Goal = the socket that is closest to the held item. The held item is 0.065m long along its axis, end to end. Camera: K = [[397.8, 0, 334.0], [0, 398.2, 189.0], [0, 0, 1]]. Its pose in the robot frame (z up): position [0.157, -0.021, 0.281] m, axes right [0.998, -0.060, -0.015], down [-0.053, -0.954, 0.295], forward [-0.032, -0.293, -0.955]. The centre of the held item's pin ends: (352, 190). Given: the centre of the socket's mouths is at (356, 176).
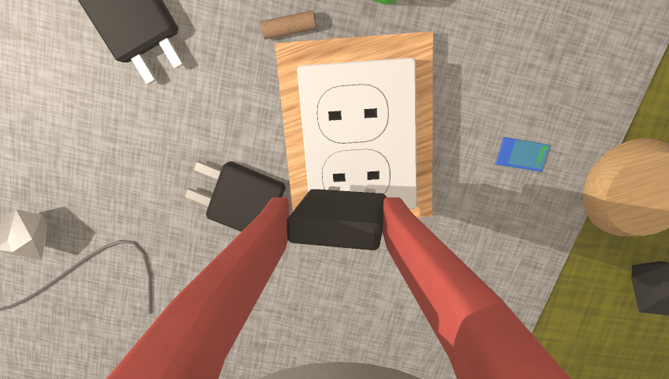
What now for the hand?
Tilt the held item's back end 10° to the right, pivoting on its leading end. Turn it 4° anticlockwise, as seen from its back end. Move the held item 3.3 mm to the right and 4.6 mm nearer to the camera. Then guide it straight in.

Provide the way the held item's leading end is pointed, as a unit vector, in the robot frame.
[0.18, 0.02, -0.98]

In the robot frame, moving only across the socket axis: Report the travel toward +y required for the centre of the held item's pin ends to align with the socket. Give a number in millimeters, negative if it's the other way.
4.8

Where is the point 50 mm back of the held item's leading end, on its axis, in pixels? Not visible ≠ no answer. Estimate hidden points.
(337, 222)

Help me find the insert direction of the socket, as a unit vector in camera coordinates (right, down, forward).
[0.02, -0.29, 0.96]

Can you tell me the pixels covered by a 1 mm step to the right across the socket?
1.6

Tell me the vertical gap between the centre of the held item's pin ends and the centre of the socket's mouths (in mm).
14.1 mm

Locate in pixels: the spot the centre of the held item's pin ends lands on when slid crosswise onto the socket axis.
(357, 182)

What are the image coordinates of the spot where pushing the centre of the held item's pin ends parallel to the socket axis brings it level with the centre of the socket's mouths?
(351, 183)

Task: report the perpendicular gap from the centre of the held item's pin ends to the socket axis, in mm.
5.6 mm
